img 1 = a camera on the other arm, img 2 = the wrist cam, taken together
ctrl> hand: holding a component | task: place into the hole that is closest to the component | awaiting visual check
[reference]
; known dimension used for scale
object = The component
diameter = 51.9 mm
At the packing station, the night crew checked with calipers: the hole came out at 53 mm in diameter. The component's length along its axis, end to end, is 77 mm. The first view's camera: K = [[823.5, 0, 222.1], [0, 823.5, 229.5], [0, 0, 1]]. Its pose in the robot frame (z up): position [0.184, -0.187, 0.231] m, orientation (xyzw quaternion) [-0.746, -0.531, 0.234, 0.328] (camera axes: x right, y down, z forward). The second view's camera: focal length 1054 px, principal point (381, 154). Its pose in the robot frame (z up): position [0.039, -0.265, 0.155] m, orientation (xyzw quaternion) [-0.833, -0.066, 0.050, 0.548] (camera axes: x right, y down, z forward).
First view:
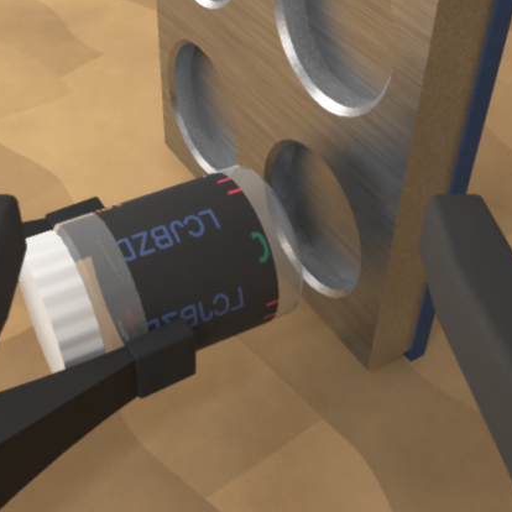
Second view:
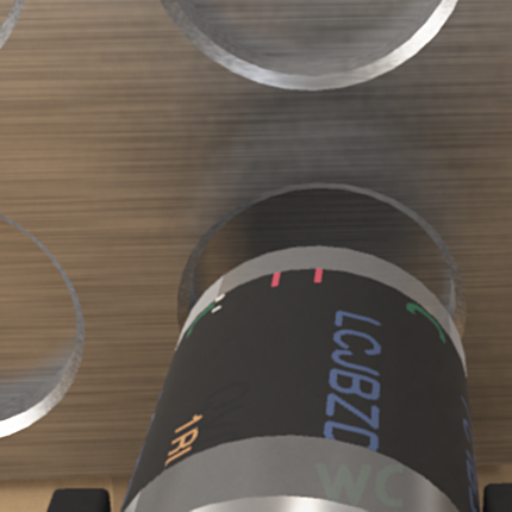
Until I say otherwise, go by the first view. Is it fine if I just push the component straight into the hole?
Yes. It's lined up and straight, so slide it straight in.
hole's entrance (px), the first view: (309, 219)
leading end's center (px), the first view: (264, 238)
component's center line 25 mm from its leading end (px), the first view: (196, 263)
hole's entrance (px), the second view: (322, 313)
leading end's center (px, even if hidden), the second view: (322, 367)
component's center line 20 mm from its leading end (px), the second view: (313, 437)
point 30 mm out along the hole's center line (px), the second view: (319, 407)
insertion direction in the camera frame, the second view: [-0.03, -0.39, 0.92]
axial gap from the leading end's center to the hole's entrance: 18.1 mm
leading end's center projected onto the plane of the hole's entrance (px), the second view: (323, 313)
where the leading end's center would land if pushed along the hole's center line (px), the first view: (309, 220)

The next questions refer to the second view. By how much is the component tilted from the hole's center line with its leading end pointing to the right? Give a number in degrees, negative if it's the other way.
+3

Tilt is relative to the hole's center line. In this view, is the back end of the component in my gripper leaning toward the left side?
Yes
